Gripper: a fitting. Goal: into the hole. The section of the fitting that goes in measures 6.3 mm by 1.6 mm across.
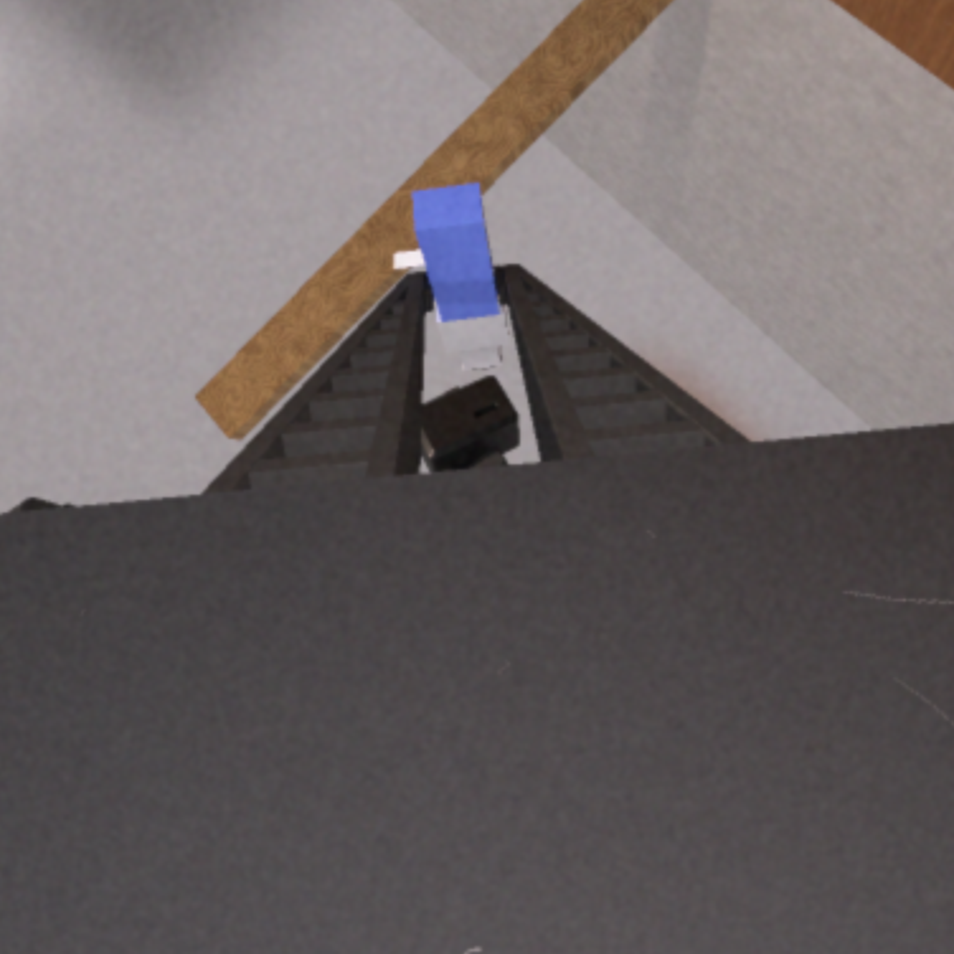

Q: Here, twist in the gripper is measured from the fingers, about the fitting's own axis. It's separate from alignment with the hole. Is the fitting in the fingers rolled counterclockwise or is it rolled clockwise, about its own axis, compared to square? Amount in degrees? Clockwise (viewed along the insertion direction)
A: Unclear from this view: somewhere between 3° clockwise and 26° counterclockwise. A closer look or another angle would help.
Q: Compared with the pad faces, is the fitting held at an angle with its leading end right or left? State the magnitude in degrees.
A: Right, 5°
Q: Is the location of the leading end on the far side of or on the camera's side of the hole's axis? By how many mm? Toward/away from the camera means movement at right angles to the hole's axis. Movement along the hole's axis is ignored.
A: Camera's side, 1.1 mm
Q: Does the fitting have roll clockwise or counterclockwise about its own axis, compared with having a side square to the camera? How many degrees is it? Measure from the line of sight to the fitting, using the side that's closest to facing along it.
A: Can't tell exactly from this view: probably between 29° clockwise and 0°. I'd look again from closer, or from another side.
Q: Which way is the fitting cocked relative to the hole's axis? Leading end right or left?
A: Right
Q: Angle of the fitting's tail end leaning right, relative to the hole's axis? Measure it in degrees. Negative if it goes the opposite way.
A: -4
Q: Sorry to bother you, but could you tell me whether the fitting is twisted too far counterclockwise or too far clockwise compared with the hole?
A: Clockwise
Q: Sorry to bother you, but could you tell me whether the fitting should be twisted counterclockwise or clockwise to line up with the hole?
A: Counterclockwise
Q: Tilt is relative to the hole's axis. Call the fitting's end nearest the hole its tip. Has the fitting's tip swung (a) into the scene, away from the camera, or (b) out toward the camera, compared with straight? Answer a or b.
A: a
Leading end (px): (484, 366)
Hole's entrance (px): (485, 409)
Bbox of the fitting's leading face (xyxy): [471, 362, 497, 370]
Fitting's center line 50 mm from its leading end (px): (456, 244)
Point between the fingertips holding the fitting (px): (464, 277)
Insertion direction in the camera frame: [0.02, 0.57, 0.82]
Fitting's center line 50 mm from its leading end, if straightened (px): (472, 225)
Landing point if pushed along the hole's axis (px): (488, 413)
